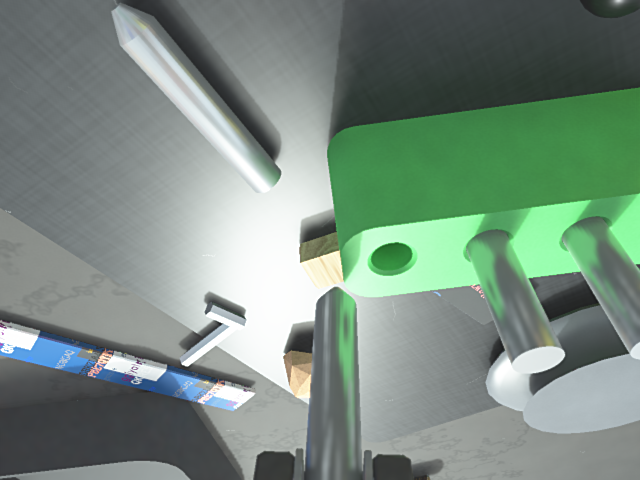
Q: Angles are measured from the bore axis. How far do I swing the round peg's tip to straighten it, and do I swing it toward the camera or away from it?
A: 11°, toward the camera

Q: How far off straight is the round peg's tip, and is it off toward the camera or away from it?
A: 11°, away from the camera

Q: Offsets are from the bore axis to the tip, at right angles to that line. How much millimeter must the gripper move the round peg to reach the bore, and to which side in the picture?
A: 16 mm to the right

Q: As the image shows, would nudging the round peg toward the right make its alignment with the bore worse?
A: No

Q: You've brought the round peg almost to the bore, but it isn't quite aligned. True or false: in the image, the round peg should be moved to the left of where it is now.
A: False

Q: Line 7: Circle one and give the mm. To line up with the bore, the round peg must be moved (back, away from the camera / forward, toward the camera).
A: Forward, toward the camera, 8 mm

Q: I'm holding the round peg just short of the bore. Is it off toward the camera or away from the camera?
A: It's off away from the camera.

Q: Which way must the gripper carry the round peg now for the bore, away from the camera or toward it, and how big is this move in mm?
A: Toward the camera, 8 mm.

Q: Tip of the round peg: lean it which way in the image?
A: Left
